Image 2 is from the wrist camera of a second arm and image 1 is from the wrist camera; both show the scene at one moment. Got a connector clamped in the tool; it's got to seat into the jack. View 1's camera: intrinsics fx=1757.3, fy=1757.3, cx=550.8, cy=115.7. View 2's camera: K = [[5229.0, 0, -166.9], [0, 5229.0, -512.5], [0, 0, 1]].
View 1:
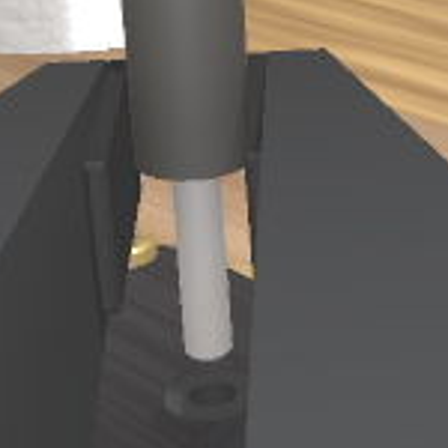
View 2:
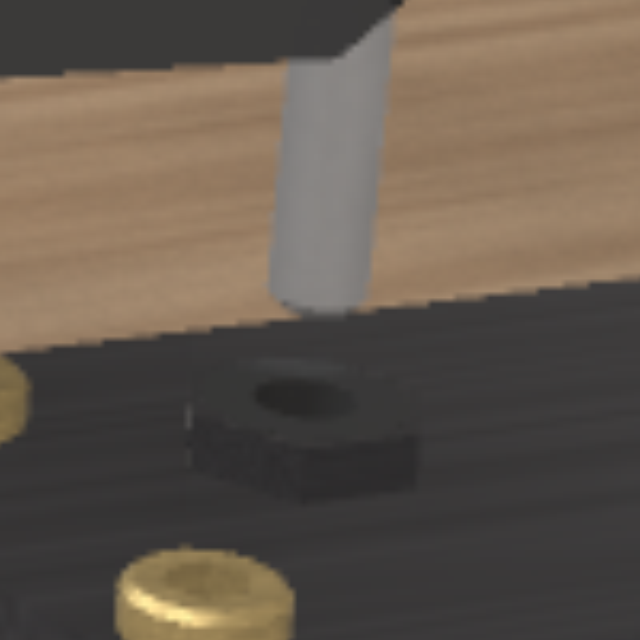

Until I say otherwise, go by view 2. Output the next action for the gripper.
It's lined up and straight, so push it straight in.
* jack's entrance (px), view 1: (212, 394)
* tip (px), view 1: (209, 353)
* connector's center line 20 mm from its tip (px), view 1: (192, 136)
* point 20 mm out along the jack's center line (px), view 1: (194, 182)
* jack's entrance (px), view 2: (305, 399)
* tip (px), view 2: (316, 305)
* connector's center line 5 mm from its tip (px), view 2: (327, 185)
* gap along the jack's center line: 4.0 mm
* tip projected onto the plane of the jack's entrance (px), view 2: (308, 400)
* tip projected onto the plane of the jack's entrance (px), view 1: (212, 394)

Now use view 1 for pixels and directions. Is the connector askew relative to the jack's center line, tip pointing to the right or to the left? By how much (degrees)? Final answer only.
0 degrees

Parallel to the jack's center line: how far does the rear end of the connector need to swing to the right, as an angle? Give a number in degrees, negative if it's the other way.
0
